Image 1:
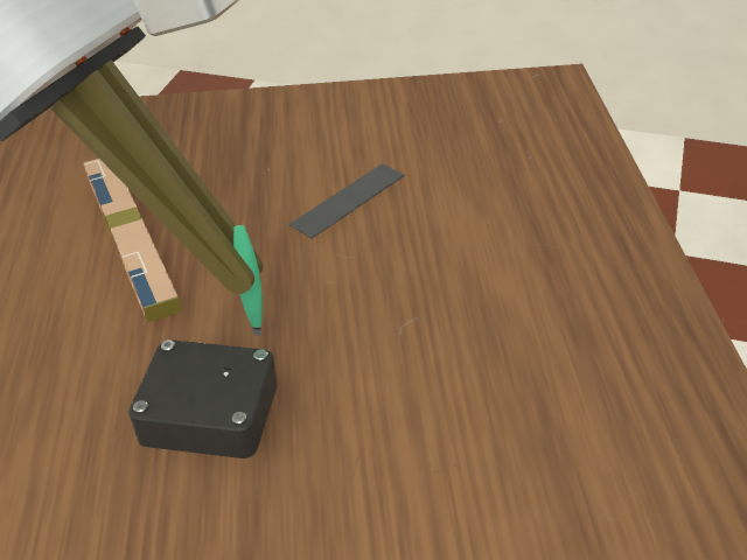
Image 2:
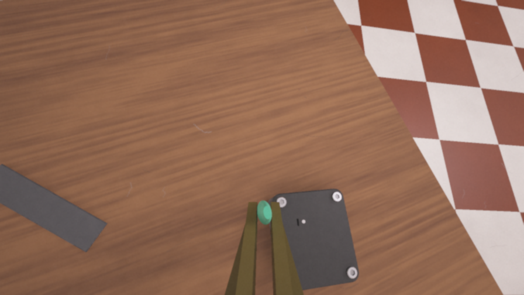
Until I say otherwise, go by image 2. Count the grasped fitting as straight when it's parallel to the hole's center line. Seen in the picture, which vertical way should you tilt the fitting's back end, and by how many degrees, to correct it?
Up, 3.4°
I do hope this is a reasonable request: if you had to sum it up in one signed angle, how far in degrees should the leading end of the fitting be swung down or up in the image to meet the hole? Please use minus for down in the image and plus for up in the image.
-3.4°
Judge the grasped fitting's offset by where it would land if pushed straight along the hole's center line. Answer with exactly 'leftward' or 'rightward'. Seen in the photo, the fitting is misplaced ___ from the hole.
leftward
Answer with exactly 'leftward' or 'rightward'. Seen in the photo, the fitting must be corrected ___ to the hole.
rightward
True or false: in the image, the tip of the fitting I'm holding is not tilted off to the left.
True
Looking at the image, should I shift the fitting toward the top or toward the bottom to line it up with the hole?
Shift it toward the bottom of the image.
